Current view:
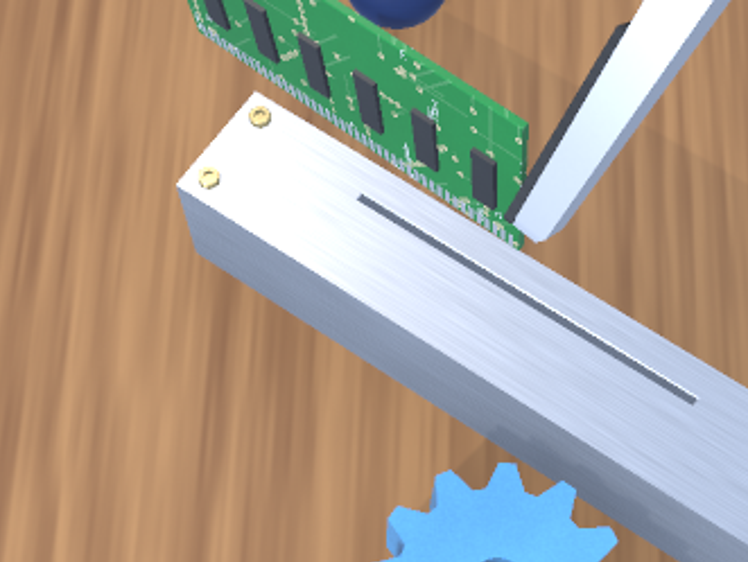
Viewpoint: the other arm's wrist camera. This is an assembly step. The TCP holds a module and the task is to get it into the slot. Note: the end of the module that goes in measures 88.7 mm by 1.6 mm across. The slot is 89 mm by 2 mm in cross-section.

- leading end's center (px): [352, 133]
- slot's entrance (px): [522, 296]
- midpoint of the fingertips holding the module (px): [323, 65]
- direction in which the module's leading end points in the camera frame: [0.12, 0.27, 0.96]
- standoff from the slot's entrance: 25.2 mm
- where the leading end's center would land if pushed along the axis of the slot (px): [354, 203]
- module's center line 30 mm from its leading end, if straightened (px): [350, 26]

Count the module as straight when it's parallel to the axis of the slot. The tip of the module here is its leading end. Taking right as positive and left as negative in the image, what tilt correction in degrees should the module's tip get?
-7°

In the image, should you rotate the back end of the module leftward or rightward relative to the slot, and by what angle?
Rightward, 7°

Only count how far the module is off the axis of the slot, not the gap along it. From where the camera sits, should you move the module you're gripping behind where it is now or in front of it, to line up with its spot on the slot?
In front

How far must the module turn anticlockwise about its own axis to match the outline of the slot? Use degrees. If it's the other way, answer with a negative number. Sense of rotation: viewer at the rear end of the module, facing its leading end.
6

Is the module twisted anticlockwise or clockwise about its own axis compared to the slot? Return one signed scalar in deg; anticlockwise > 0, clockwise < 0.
-6
